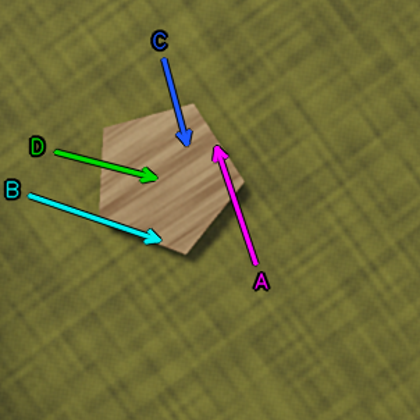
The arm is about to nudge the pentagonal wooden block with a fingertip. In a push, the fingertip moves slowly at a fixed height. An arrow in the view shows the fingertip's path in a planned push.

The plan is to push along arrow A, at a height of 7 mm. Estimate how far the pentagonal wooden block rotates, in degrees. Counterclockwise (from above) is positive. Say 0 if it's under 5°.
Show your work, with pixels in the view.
The push goes from (255, 263) to (216, 147).
In the view, it goes mostly up.
The center of mass is at (165, 177).
The push's line passes right of the center of mass.
Pushing up, right of the center of mass, turns it counterclockwise.
Answer: 37
